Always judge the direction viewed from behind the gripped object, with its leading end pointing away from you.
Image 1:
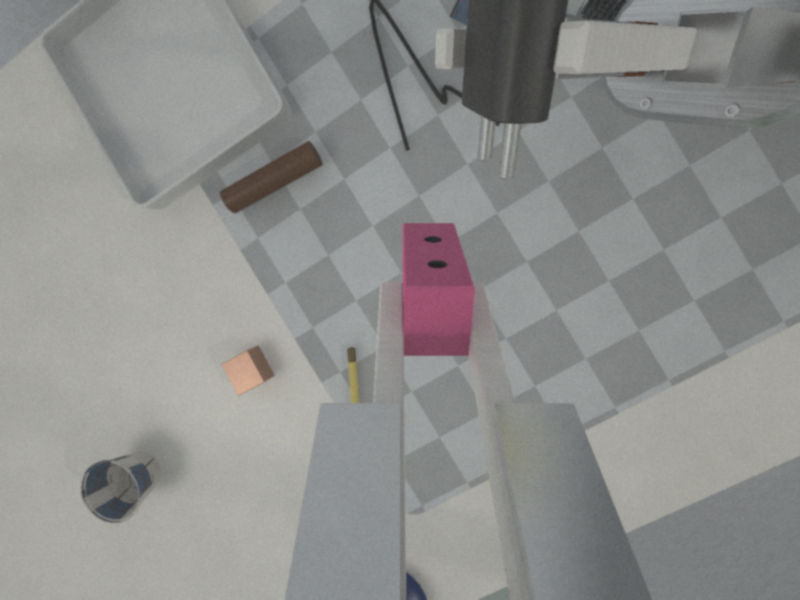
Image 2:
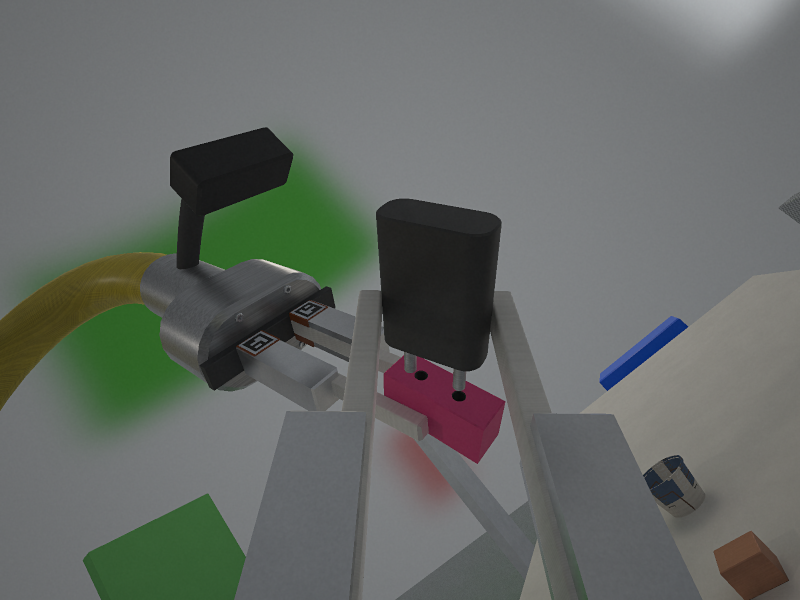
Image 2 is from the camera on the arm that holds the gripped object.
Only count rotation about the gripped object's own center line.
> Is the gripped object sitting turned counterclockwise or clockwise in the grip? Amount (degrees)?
Clockwise, 28°

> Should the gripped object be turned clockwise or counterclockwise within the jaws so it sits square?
Counterclockwise
